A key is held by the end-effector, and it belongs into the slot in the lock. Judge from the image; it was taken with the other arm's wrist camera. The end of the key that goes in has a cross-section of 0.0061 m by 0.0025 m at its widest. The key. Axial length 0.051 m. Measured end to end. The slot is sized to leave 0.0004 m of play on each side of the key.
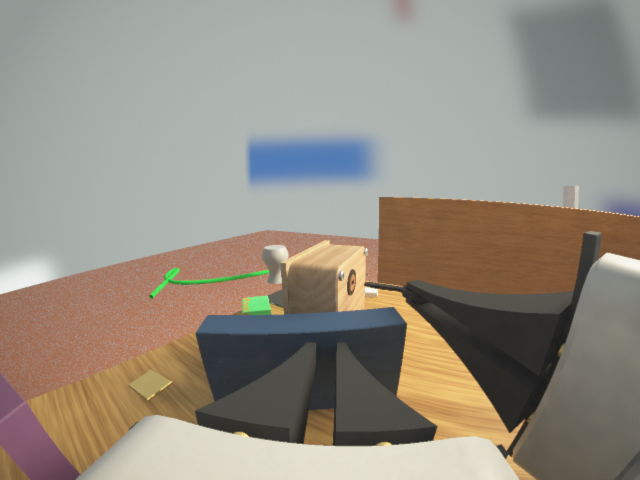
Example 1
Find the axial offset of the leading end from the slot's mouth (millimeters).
8.7
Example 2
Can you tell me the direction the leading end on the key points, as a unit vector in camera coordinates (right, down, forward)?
[-0.92, -0.12, 0.37]
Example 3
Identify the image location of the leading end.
(364, 284)
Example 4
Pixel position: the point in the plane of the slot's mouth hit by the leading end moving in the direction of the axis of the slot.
(352, 282)
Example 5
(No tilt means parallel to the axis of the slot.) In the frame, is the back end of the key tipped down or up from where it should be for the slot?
down
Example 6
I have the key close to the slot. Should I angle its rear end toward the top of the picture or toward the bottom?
Top
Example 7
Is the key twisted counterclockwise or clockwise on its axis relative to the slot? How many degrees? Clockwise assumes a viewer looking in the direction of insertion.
Can't tell exactly from this view: somewhere between 44 degrees clockwise and 10 degrees counterclockwise. A closer look or another angle would help.
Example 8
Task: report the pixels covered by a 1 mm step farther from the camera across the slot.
0.4
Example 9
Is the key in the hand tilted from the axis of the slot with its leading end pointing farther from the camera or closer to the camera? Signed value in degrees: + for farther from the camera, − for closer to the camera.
-1
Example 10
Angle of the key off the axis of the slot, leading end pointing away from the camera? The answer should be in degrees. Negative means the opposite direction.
-1
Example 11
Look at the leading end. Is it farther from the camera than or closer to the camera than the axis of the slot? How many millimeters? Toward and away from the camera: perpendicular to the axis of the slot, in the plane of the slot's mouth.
Unclear from this view: probably between 2.0 mm closer and 11.0 mm farther. A closer look or another angle would help.
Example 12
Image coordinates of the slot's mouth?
(352, 282)
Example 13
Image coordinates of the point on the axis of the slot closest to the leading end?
(364, 283)
